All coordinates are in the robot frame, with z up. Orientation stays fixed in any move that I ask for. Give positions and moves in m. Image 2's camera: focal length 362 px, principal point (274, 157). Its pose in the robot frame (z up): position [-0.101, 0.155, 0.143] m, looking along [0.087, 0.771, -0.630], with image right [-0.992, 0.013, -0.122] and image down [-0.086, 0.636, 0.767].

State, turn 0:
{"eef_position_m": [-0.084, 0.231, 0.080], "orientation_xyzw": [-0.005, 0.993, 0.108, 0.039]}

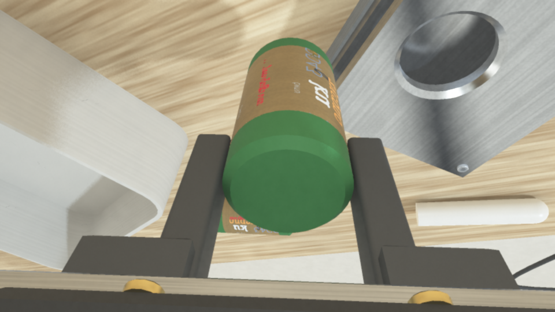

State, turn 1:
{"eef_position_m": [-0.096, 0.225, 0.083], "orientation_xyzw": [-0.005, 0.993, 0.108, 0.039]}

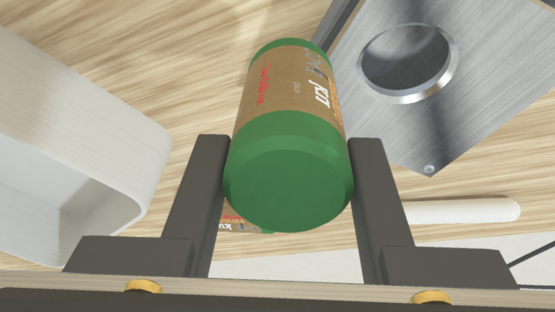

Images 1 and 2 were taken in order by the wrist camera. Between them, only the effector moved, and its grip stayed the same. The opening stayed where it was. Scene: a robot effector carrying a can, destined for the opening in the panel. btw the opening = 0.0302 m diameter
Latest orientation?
[-0.005, 0.993, 0.108, 0.039]
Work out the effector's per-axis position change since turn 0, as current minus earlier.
[-0.012, -0.006, 0.003]
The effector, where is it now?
[-0.096, 0.225, 0.083]
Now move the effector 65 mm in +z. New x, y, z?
[-0.096, 0.225, 0.148]
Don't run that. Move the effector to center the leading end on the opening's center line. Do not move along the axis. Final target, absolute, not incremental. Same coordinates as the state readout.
[-0.135, 0.227, 0.083]
